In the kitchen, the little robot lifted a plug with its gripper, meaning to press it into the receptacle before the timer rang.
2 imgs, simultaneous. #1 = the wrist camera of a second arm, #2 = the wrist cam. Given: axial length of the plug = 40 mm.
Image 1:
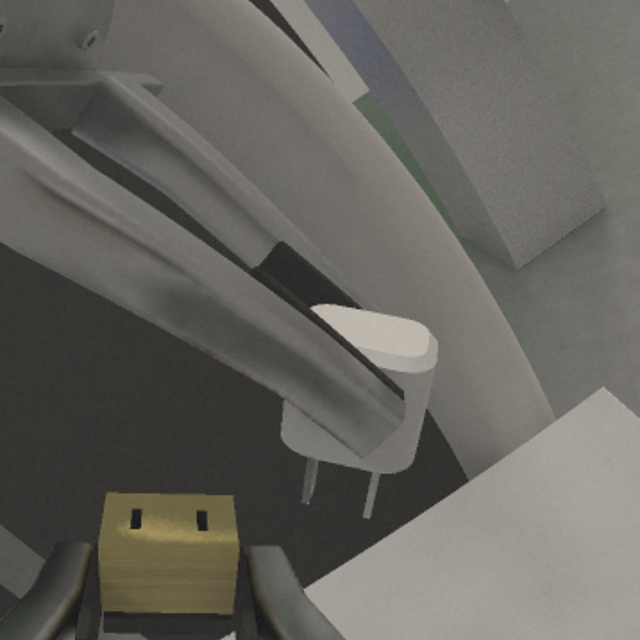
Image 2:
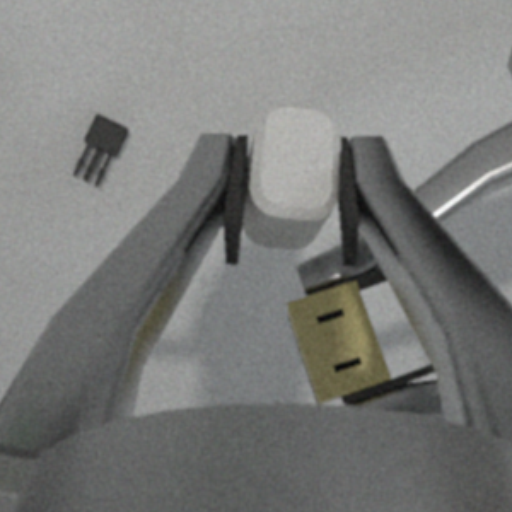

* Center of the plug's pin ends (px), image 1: (338, 502)
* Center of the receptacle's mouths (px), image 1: (169, 519)
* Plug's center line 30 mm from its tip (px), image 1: (359, 376)
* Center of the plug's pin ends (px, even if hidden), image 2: (273, 219)
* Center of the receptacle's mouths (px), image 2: (338, 340)
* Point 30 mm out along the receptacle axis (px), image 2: (348, 319)
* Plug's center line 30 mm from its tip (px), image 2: (290, 174)
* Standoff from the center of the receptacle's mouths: 1 mm
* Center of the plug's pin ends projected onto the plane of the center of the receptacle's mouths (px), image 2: (273, 220)
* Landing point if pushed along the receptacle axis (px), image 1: (337, 505)

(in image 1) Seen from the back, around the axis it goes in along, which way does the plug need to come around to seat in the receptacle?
Counterclockwise

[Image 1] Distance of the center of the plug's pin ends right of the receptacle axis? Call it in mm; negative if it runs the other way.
33

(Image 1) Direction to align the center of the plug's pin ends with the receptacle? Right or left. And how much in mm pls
Left, 33 mm

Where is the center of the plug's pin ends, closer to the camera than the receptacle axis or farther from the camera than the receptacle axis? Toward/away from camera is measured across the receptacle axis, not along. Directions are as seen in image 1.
Farther

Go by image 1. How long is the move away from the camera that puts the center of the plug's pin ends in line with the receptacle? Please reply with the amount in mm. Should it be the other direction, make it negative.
-11

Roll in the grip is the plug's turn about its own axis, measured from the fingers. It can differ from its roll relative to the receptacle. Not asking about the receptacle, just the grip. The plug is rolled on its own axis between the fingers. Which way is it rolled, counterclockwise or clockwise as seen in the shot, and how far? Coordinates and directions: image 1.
Clockwise, 3°

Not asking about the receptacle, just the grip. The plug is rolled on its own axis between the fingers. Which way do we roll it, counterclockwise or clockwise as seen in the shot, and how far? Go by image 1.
Counterclockwise, 3°

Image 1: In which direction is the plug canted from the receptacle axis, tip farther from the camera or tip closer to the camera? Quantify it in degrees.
Farther, 9°

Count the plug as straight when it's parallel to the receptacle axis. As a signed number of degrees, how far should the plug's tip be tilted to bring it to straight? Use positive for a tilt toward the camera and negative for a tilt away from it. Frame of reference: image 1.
+9°

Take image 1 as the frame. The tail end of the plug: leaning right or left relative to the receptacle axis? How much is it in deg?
Left, 1°

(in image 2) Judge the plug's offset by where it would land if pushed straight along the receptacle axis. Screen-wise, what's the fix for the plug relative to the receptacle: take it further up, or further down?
Take it further down on the screen.

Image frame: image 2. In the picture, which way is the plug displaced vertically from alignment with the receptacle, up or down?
Up
